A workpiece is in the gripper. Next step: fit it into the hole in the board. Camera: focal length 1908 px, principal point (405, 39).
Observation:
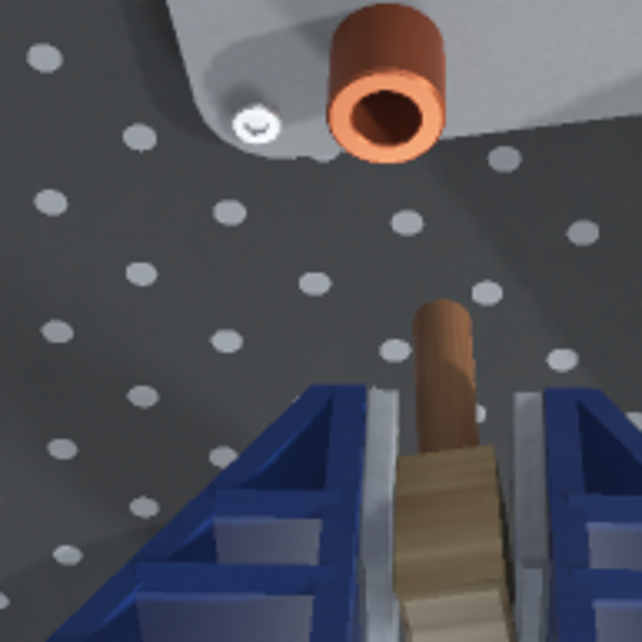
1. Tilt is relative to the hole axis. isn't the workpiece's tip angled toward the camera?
no

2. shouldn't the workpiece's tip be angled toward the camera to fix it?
yes

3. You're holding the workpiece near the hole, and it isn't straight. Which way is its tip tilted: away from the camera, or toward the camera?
away

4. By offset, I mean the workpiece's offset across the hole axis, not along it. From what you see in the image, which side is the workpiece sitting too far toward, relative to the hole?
The right

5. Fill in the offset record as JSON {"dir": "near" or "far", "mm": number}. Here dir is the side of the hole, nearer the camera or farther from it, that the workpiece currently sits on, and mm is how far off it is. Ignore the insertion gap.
{"dir": "near", "mm": 2.3}

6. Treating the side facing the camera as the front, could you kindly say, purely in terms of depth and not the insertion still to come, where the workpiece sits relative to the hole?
In front of it
